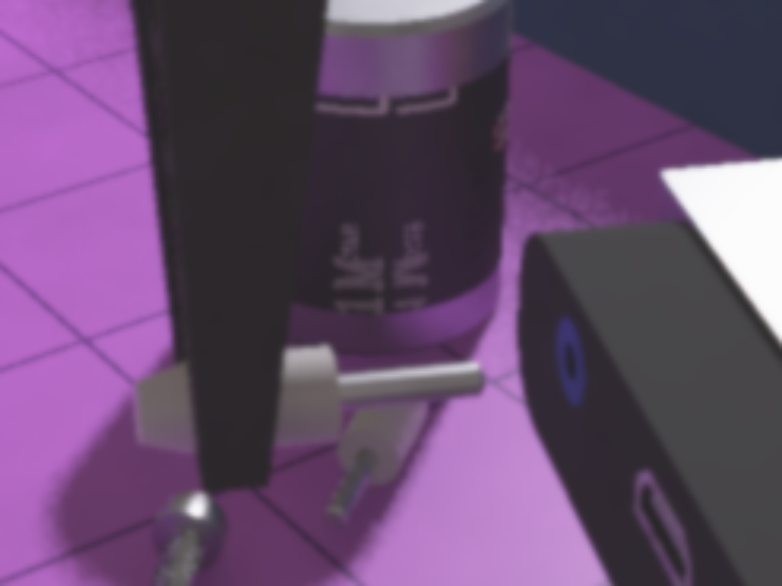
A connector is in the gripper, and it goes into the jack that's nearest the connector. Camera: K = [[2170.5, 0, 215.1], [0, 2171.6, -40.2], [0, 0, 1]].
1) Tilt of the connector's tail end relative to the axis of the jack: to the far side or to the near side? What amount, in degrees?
0°
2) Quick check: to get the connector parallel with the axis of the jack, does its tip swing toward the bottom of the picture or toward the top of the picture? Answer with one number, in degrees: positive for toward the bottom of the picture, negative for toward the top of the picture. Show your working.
Tip at (482, 379)
30 mm back along its center line: (230, 403)
If it were straight, that would be at (230, 403)
The difference has a component of 0.0 px toward the bottom of the picture
At about 8.8 px/mm, that's 0.0 / 8.8 = 0.0 mm
Its tail end leans asin(0.0 / 30) = 0° that way
Final answer: 0
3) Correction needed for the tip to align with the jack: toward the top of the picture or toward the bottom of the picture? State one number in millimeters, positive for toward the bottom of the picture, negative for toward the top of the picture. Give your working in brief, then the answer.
Tip at (482, 379), jack at (570, 361)
Gap along the axis ≈ 11.9 mm
Pushed straight in, it lands at (579, 369)
Its miss has a component of 9.1 px toward the bottom of the picture
Scale that way ≈ 8.55 px/mm
Offset = 9.1 / 8.55 = 1.1 mm
Final answer: -1.1
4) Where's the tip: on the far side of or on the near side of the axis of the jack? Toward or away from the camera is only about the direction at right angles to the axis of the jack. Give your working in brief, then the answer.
Tip at (482, 379), jack at (570, 361)
Gap along the axis ≈ 11.9 mm
Pushed straight in, it lands at (579, 369)
Its miss has a component of 8.1 px to the near side
Scale that way ≈ 2.32 px/mm
Offset = 8.1 / 2.32 = 3.5 mm
Final answer: near side
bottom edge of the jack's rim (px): (573, 381)
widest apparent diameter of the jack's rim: 40 px
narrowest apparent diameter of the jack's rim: 11 px
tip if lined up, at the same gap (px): (474, 370)
